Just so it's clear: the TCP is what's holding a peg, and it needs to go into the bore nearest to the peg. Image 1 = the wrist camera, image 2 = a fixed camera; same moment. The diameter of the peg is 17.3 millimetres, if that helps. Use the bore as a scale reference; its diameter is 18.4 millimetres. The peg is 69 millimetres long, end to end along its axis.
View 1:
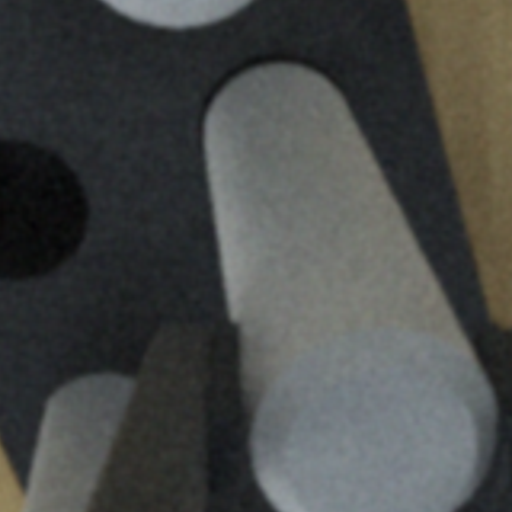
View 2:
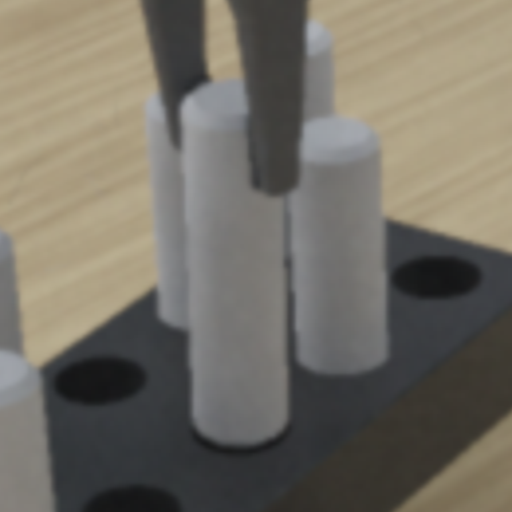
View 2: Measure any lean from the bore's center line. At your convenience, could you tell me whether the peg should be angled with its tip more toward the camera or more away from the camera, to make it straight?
Toward
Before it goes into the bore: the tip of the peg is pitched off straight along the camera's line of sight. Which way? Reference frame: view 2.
Away from the lens
